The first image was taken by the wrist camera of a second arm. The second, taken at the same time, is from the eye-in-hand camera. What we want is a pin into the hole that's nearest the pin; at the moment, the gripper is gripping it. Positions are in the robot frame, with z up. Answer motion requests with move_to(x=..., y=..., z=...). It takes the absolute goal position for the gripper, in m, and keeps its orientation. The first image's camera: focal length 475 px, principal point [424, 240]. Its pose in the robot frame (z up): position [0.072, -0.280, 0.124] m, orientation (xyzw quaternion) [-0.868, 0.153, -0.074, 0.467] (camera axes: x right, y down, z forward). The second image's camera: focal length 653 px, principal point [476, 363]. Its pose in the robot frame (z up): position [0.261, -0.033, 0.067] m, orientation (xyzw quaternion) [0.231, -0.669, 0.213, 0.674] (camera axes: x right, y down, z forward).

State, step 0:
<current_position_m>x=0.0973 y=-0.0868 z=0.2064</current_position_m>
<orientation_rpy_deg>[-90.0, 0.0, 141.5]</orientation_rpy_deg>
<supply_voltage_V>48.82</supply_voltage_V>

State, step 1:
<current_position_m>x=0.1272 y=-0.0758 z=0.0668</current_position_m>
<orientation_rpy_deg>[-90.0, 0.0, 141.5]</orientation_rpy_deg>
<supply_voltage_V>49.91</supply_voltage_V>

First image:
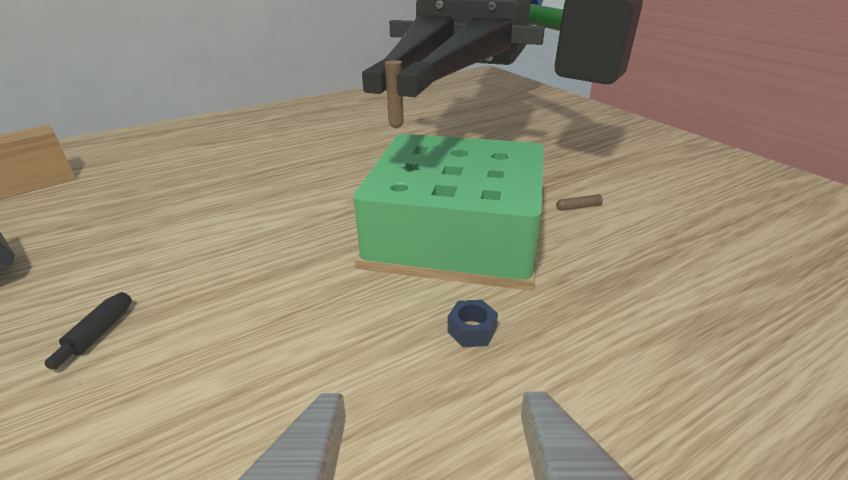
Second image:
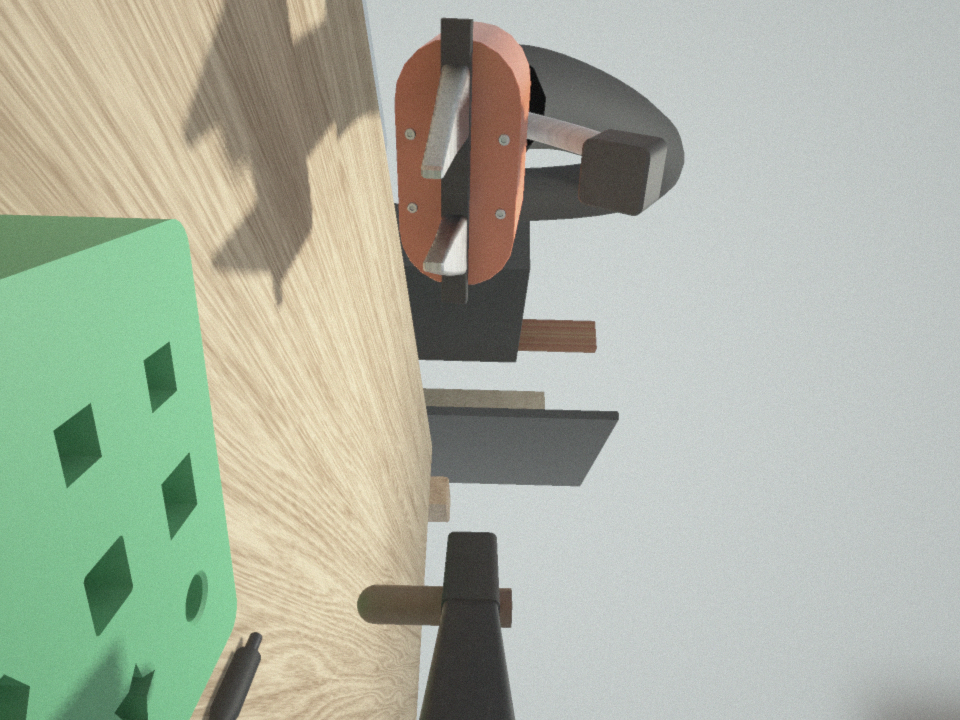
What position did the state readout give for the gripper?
x=0.1272 y=-0.0758 z=0.0668
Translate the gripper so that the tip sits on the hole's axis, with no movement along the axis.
move_to(x=0.1273, y=-0.0760, z=0.0668)
